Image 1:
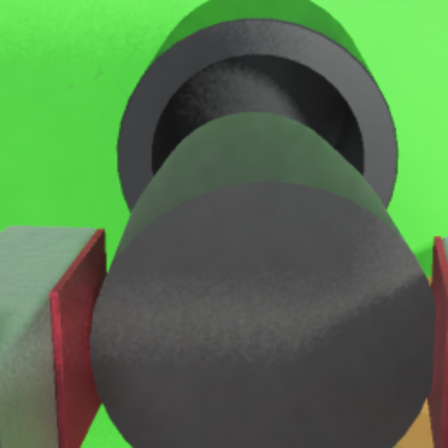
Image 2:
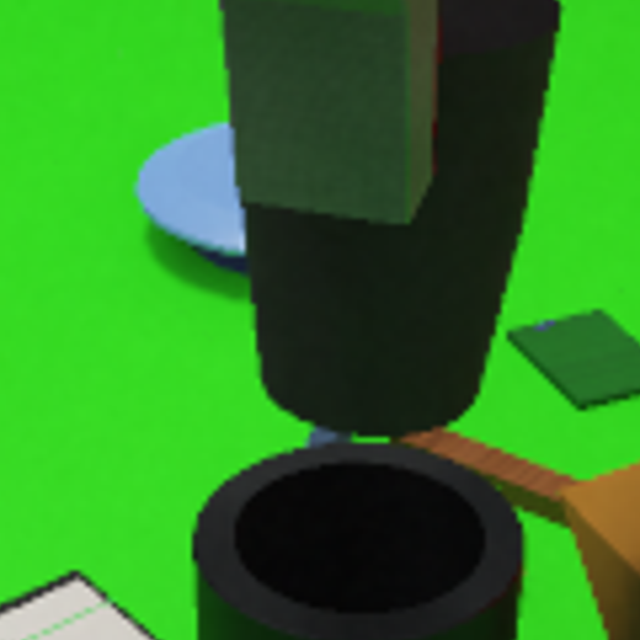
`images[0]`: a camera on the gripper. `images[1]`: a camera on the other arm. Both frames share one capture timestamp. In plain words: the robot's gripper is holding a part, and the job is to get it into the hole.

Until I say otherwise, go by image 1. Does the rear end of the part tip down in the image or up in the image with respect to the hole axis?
down
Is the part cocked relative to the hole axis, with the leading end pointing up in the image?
yes
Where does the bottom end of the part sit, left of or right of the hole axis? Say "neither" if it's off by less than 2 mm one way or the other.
neither
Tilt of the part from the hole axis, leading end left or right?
left
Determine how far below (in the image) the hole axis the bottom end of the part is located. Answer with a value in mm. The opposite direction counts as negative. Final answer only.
1.0
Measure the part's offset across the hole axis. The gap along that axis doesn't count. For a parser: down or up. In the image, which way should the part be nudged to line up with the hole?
up
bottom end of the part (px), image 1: (254, 208)
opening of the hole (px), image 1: (258, 161)
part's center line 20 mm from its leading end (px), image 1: (258, 259)
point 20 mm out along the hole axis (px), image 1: (257, 194)
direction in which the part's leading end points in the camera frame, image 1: [-0.08, -0.33, 0.94]
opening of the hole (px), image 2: (359, 533)
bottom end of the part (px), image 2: (370, 378)
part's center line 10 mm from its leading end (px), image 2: (375, 304)
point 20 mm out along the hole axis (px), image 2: (362, 404)
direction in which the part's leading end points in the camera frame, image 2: [-0.07, 0.76, 0.65]
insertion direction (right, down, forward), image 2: [-0.03, 0.74, 0.67]
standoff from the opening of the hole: 24.2 mm
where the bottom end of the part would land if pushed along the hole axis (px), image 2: (365, 536)
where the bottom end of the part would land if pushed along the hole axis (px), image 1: (255, 166)
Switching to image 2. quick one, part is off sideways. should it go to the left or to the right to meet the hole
to the left
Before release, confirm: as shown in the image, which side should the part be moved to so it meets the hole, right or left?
Left
